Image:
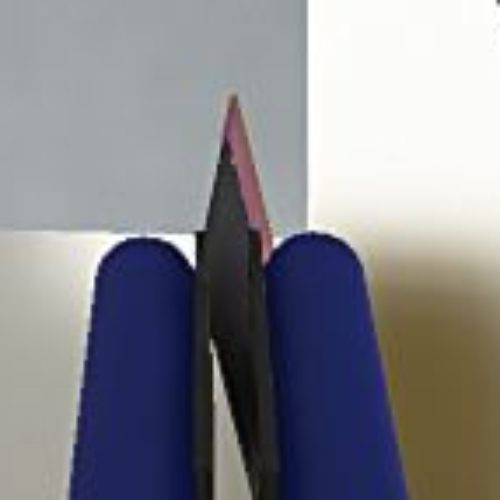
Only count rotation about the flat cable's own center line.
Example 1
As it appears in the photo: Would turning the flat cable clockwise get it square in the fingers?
Yes
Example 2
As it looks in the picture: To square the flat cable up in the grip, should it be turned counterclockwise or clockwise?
Clockwise
